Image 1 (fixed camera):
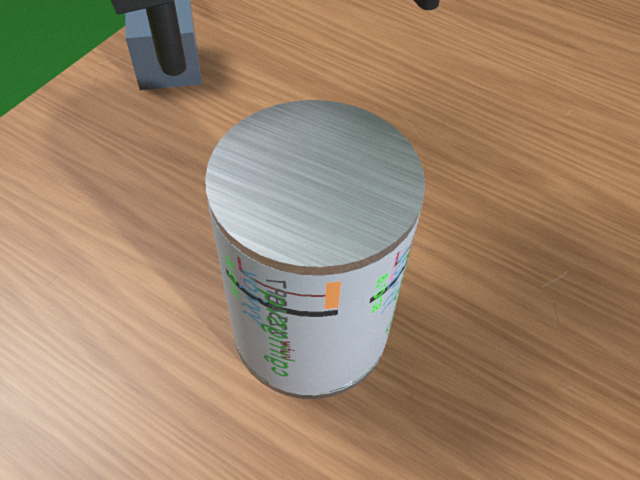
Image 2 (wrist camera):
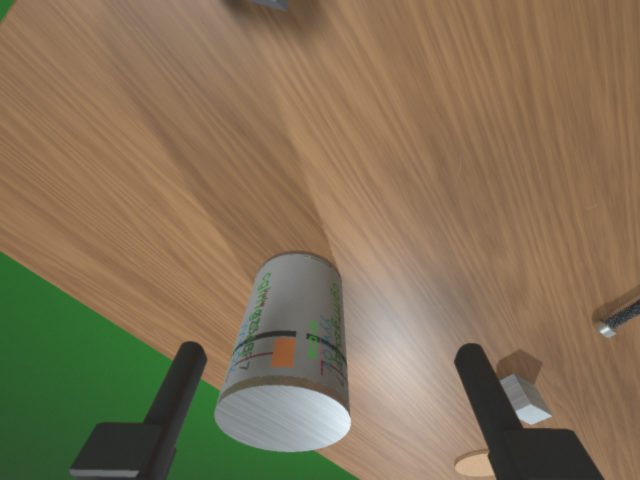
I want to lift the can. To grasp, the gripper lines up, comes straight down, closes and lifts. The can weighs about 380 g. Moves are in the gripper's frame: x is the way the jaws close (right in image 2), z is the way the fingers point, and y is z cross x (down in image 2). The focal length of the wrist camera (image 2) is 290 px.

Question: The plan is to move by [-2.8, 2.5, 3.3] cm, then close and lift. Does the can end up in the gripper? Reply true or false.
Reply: false

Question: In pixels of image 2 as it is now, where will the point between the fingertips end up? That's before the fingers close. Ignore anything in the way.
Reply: [277, 327]

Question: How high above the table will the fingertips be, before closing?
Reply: 8.1 cm

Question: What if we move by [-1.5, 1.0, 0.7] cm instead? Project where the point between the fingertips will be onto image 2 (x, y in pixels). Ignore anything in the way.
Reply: [295, 354]

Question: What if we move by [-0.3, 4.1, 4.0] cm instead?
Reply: [322, 336]

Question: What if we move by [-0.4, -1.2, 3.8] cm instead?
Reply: [319, 270]

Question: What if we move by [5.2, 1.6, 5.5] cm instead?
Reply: [417, 287]
